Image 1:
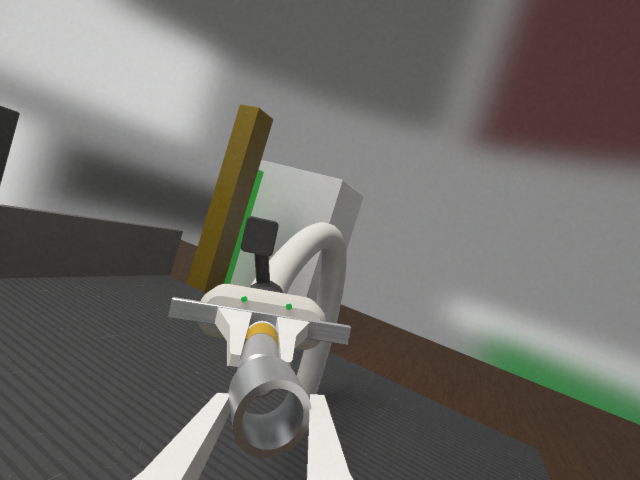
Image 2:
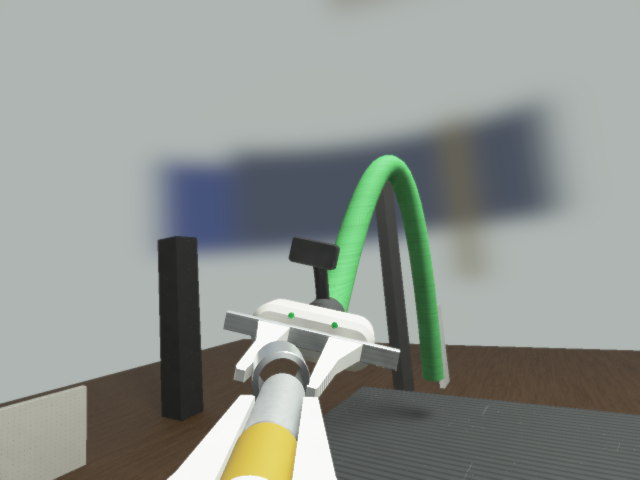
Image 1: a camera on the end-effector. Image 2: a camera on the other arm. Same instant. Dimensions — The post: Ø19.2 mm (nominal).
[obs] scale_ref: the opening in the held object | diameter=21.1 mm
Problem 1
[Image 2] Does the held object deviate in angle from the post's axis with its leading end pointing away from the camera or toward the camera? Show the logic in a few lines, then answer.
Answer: Leading end at (281, 381)
20 mm back along its center line: (278, 367)
If it were straight, that would be at (286, 365)
The difference has a component of 3.9 px away from the camera
At about 1.91 px/mm, that's 3.9 / 1.91 = 2.0 mm
Its tail end leans asin(2.0 / 20) = 6° that way, so its leading end points toward the camera
Final answer: toward

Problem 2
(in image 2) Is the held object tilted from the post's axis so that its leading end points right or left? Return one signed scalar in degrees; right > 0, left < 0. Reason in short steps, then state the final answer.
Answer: Leading end at (281, 381)
20 mm back along its center line: (278, 367)
If it were straight, that would be at (286, 365)
The difference has a component of 6.6 px left
At about 1.91 px/mm, that's 6.6 / 1.91 = 3.5 mm
Its tail end leans asin(3.5 / 20) = 10° that way, so its leading end points right
Final answer: 10
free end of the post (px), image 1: (258, 377)
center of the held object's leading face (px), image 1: (263, 388)
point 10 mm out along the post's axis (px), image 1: (257, 386)
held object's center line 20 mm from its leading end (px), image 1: (272, 416)
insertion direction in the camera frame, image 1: [-0.15, 0.03, 0.99]
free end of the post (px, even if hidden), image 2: (282, 394)
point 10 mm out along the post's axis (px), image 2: (285, 384)
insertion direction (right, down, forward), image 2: [-0.01, 0.00, -1.00]
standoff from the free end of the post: 12.7 mm
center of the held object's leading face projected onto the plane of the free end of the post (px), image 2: (277, 393)
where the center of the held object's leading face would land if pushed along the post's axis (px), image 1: (263, 376)
